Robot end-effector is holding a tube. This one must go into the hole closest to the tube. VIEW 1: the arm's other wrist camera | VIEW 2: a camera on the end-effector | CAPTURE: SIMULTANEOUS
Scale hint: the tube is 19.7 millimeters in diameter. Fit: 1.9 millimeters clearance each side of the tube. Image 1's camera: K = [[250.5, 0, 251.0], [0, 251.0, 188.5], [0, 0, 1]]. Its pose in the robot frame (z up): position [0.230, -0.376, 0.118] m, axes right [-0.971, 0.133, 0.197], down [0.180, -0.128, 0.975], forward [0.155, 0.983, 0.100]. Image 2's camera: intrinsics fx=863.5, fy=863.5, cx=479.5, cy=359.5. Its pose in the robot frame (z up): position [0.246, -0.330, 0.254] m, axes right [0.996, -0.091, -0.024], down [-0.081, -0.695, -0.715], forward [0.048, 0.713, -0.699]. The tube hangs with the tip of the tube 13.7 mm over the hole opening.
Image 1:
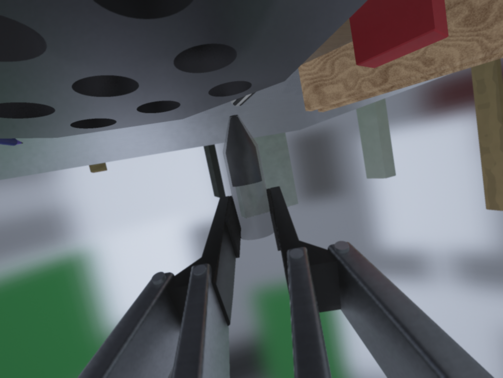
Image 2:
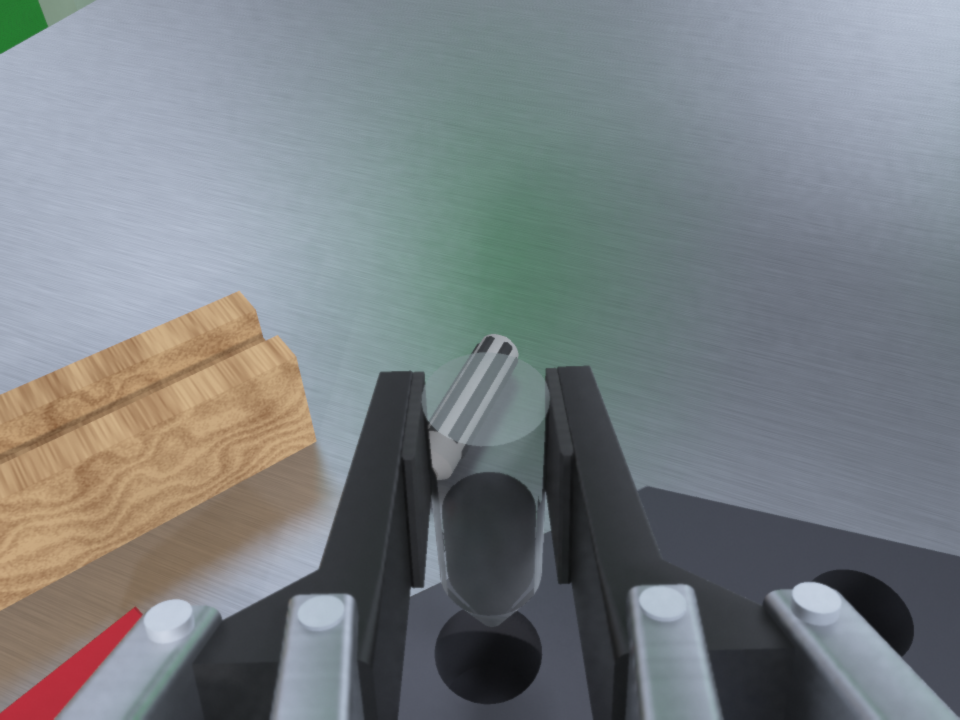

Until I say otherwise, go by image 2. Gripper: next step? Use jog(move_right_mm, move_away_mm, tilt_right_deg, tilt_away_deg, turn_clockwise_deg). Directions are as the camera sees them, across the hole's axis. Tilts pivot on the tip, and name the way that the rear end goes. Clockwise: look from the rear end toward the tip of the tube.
jog(-1.0, -0.8, 0, 0, 0)
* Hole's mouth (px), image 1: (230, 89)
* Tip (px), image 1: (233, 116)
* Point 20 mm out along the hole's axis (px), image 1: (237, 127)
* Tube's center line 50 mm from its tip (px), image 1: (251, 205)
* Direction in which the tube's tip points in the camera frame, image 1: [-0.20, -0.98, -0.10]
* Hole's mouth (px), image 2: (488, 651)
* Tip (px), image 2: (491, 616)
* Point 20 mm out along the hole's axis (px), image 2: (486, 603)
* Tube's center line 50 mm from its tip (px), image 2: (487, 463)
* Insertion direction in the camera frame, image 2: [0.02, 0.71, 0.70]
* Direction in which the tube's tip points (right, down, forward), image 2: [0.02, 0.71, 0.70]
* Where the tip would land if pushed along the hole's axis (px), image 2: (492, 647)
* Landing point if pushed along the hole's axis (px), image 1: (228, 90)
